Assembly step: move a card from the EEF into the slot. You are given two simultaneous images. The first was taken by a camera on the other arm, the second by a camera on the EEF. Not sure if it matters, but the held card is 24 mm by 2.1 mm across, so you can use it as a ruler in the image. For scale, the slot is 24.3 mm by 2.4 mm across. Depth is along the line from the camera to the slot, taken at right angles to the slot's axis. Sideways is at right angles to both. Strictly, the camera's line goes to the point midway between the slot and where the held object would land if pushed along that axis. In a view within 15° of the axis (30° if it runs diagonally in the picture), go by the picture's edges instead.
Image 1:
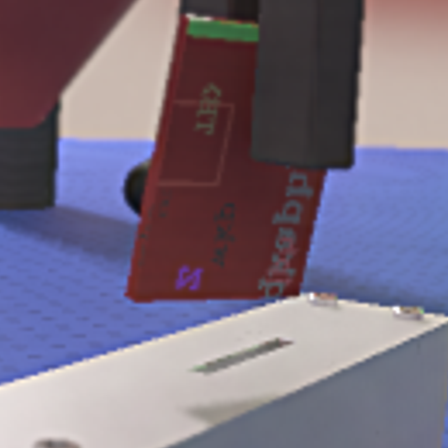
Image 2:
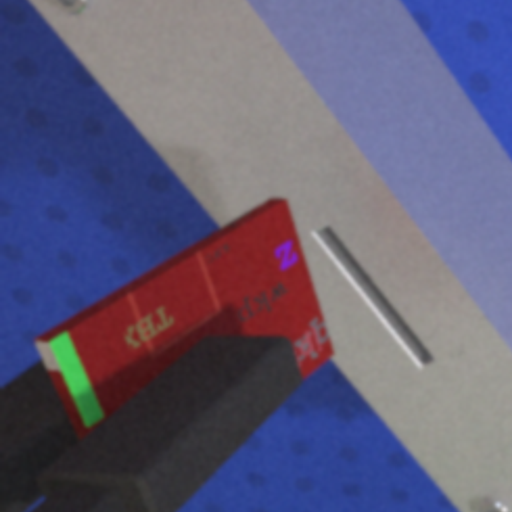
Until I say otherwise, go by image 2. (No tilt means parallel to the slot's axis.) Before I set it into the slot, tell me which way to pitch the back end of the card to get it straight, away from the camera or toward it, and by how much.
Toward the camera by 8.8°
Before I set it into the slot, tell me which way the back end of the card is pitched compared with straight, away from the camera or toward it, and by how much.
Away from the camera by 8.8°
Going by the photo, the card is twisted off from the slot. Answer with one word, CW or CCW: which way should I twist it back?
CCW
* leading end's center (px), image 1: [214, 297]
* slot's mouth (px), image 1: [246, 354]
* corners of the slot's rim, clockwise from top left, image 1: [190, 369], [280, 337], [297, 340], [208, 373]
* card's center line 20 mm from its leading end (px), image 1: [250, 130]
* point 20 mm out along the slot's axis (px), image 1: [259, 191]
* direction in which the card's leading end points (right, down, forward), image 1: [-0.17, 0.95, 0.27]
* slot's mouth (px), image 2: [375, 298]
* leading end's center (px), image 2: [305, 277]
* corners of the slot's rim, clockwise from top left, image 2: [313, 232], [327, 226], [434, 360], [420, 366]
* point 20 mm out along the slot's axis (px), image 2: [293, 381]
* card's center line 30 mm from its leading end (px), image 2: [100, 422]
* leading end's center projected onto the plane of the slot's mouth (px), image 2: [339, 248]
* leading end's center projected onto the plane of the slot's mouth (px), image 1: [209, 365]
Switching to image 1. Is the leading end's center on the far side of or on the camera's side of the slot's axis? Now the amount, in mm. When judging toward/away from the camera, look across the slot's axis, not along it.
camera's side, 8 mm
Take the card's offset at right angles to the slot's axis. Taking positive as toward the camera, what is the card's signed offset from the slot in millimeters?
+8 mm
